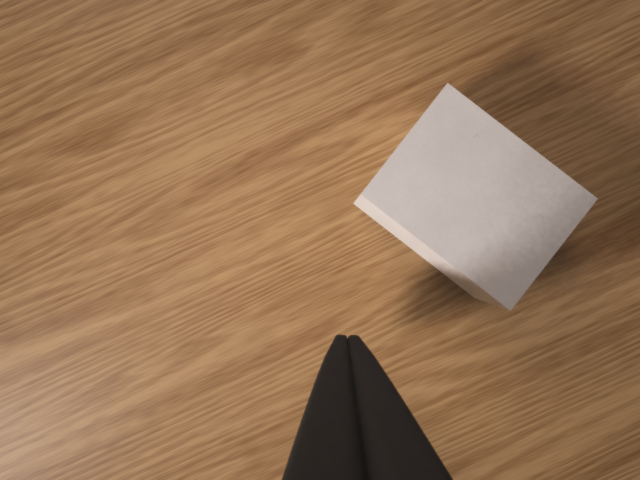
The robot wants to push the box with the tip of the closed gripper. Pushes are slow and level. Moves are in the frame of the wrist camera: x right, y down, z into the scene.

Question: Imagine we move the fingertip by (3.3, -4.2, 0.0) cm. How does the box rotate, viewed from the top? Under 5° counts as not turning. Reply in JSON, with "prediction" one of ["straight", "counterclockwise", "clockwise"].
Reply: {"prediction": "straight"}

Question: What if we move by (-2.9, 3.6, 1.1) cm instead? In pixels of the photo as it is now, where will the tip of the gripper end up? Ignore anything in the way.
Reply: (266, 441)

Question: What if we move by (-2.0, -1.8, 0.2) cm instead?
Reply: (287, 301)
